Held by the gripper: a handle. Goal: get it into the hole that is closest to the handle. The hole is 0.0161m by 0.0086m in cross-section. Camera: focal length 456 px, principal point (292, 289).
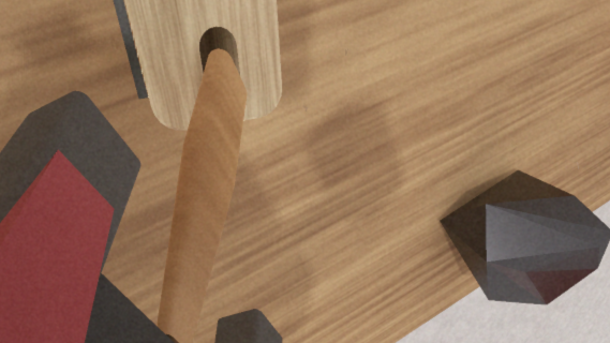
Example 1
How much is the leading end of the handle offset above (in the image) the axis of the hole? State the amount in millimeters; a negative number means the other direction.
-0.5
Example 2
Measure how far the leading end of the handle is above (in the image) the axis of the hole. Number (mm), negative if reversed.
-0.5
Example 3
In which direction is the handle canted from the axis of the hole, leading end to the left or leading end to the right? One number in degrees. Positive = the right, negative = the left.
18
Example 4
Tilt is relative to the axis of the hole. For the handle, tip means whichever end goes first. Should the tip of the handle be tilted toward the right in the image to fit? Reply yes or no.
no
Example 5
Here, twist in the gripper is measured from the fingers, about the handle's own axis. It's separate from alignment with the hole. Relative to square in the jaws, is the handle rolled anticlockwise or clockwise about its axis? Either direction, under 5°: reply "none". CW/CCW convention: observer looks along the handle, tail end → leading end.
none
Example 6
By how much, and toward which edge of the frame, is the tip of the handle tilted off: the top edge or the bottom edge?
11° toward the top edge
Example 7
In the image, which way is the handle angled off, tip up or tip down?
Tip up
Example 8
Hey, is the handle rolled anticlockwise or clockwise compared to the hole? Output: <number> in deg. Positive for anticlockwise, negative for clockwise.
20
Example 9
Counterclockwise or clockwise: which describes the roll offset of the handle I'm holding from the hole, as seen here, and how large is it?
Counterclockwise, 20°.
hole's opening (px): (220, 66)
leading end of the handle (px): (229, 69)
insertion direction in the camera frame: [-0.31, -0.60, 0.74]
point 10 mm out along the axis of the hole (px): (229, 77)
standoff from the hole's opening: 1.8 mm
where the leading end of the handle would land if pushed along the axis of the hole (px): (228, 67)
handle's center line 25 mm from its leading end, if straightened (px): (257, 101)
